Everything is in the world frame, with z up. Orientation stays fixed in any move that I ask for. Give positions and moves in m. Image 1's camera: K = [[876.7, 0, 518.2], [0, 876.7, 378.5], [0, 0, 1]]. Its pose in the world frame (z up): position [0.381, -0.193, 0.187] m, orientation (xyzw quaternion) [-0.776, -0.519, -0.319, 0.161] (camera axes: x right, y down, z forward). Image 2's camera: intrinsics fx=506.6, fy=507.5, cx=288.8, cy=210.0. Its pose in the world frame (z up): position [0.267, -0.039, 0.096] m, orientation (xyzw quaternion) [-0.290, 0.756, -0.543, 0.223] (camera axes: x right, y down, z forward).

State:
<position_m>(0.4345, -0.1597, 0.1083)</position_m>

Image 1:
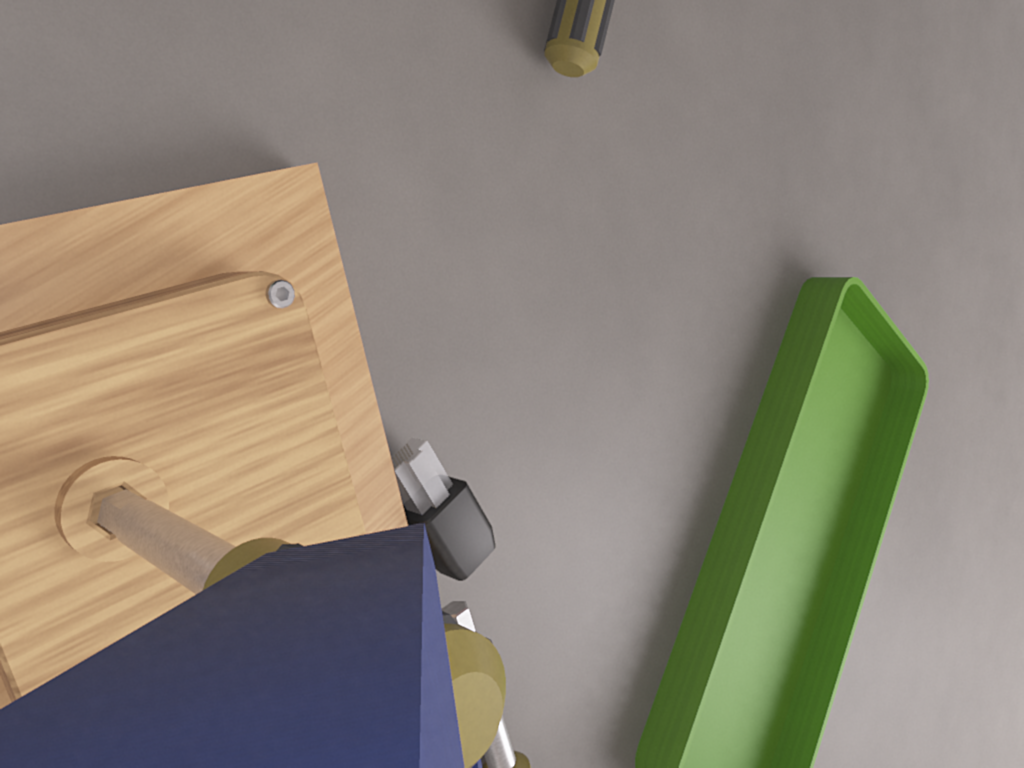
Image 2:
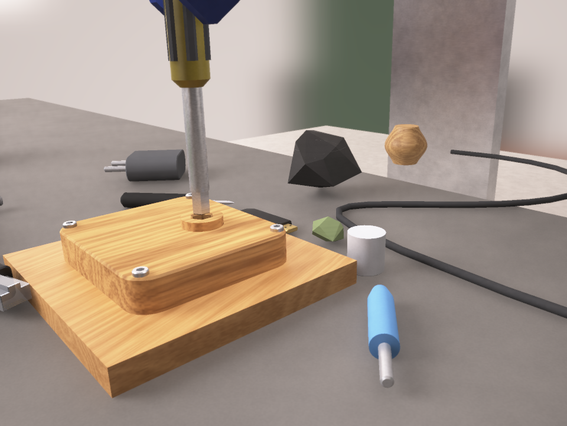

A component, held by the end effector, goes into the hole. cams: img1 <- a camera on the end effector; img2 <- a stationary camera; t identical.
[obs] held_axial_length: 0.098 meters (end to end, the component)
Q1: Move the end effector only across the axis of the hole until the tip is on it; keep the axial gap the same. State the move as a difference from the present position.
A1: (0.0001, 0.0000, 0.0000)
